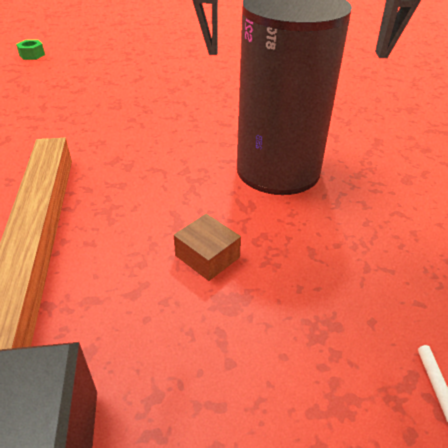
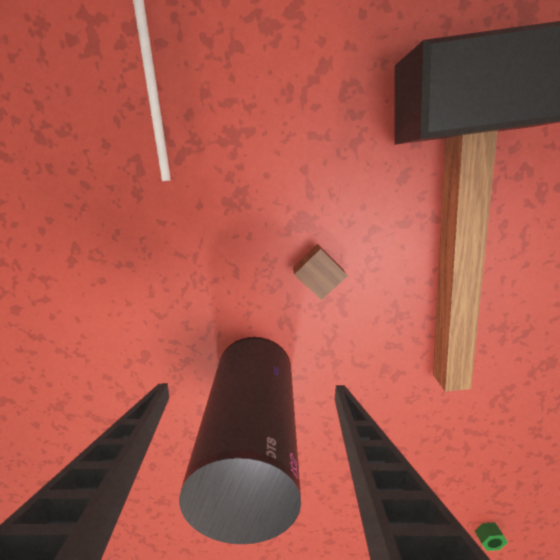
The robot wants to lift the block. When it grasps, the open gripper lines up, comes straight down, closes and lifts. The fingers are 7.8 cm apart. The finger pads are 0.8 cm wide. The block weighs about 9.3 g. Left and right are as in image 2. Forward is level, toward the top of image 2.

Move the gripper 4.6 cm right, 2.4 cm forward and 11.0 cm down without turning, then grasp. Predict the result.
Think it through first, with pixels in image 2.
Open fingertips: (270, 270) and (370, 271)
Their height above the table: 1.0 cm
Way in: clear.
The fingers overlap it by 0.9 cm from their tips.
Width at the pads: 4.0 cm
Once gripped, the pads press on it head-on.
Weight: about 9.3 g
Center of mass: (319, 271), 0.1 cm horizontally from the middle of where it's gripped
The pads can hold that.
Answer: It's held firmly, and lifts cleanly.
